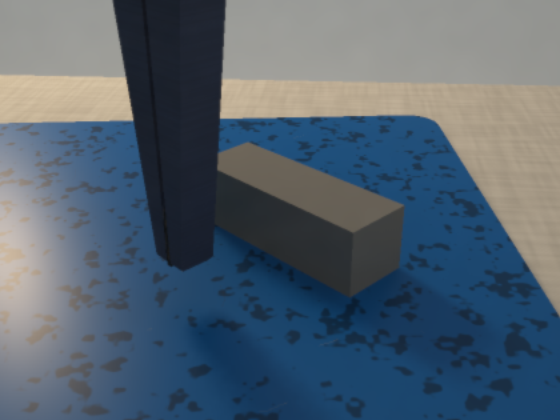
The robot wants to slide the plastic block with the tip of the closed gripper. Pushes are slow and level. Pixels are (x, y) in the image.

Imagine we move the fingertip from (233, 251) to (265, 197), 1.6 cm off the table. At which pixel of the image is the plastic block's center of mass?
(293, 211)

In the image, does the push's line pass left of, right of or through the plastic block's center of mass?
Left of it

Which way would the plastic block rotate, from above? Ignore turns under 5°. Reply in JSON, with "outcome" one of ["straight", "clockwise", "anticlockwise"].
{"outcome": "clockwise"}
